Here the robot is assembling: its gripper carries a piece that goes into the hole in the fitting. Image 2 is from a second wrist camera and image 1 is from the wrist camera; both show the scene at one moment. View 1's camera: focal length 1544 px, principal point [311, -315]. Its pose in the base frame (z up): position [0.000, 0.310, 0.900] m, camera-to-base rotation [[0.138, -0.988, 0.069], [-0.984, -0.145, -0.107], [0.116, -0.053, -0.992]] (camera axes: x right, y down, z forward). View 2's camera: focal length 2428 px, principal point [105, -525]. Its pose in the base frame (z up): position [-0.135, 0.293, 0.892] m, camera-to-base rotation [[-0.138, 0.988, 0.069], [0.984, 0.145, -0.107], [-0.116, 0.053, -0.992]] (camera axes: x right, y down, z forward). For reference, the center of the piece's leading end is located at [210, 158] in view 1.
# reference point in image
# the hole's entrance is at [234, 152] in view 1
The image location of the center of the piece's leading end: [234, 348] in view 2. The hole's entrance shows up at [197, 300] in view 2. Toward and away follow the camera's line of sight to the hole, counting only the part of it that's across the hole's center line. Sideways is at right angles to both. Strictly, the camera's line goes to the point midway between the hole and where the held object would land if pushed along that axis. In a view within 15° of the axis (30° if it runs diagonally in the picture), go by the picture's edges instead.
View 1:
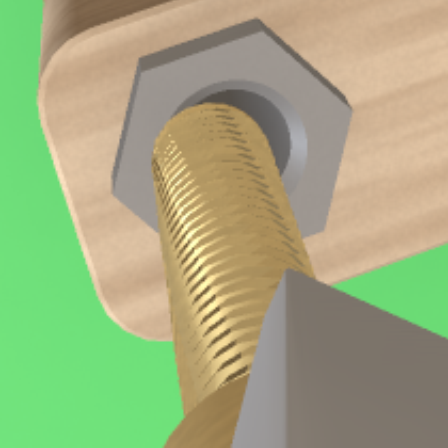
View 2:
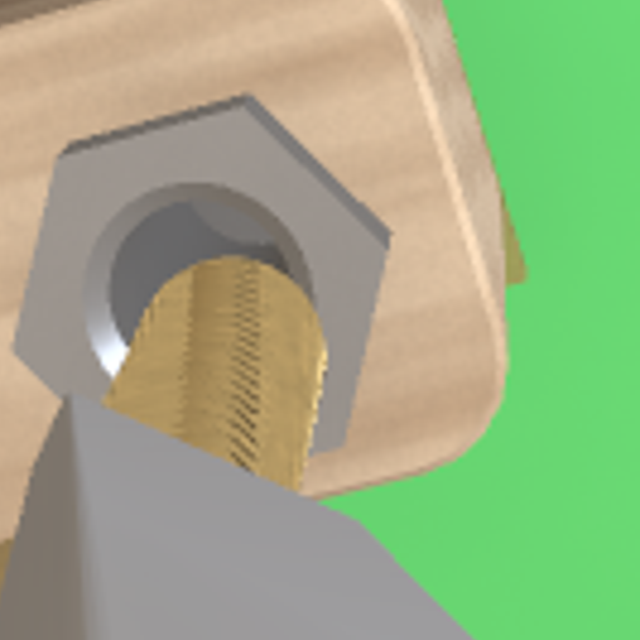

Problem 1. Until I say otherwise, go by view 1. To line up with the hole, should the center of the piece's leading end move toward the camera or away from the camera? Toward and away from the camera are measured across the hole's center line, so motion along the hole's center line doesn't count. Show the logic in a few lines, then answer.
View 1: leading end at [210, 158], hole at [234, 152]
View 2: leading end at [234, 348], hole at [197, 300]
Let g be the gap along the axis, d the offset away from view 1's camera, and s the offset to the right in view 1
s ≈ -3.3 mm
In view 1 it looks -0.2 mm out along the axis: 0.37 g + 0.93 d + 0.02 s = -0.2
In view 2 it looks 2.2 mm out along the axis: 0.28 g - 0.76 d + 0.59 s = 2.2
Solving: g = 6.9 mm, d = -2.9 mm
Answer: away
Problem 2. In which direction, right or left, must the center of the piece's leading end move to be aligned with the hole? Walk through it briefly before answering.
Leading end at [210, 158], hole at [234, 152]
Gap along the axis ≈ 6.9 mm
Pushed straight in, it lands at [205, 140]
Its miss has a component of 24.2 px left
Scale that way ≈ 7.4 px/mm
Offset = 24.2 / 7.4 = 3.3 mm
Answer: right
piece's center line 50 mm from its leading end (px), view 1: [254, 344]
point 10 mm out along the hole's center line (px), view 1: [242, 180]
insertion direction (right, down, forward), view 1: [-0.15, -0.07, 0.99]
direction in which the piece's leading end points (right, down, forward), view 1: [-0.15, -0.07, 0.99]
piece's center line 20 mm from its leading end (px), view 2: [207, 424]
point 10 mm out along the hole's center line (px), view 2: [183, 333]
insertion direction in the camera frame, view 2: [0.15, 0.07, 0.99]
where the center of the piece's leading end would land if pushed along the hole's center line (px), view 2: [242, 326]
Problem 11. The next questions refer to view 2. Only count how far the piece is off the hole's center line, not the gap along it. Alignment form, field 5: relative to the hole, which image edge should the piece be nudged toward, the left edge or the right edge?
Left edge
